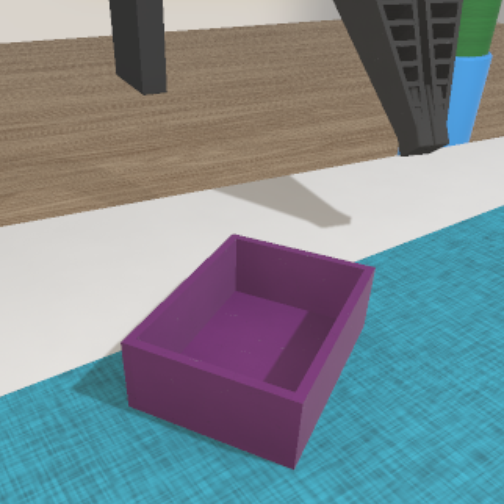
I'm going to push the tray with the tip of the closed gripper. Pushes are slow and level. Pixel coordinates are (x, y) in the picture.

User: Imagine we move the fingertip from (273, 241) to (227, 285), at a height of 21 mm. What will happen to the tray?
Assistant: It slides, and turns counterclockwise by about 20° (seen from above).
